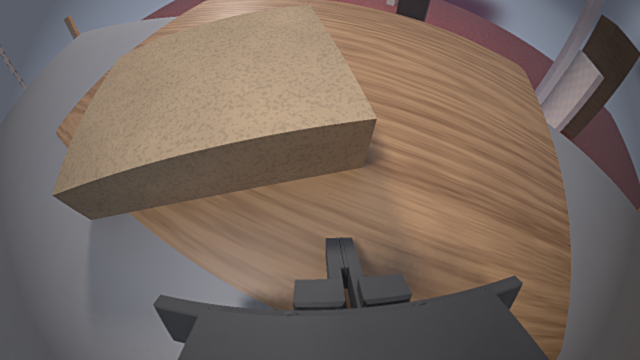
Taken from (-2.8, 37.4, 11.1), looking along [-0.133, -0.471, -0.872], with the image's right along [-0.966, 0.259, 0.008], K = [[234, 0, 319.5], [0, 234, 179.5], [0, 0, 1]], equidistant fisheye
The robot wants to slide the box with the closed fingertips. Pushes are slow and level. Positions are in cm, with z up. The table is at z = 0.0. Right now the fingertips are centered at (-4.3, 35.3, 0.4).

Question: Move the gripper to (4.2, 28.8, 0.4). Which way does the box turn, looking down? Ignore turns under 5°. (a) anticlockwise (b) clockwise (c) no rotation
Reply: b
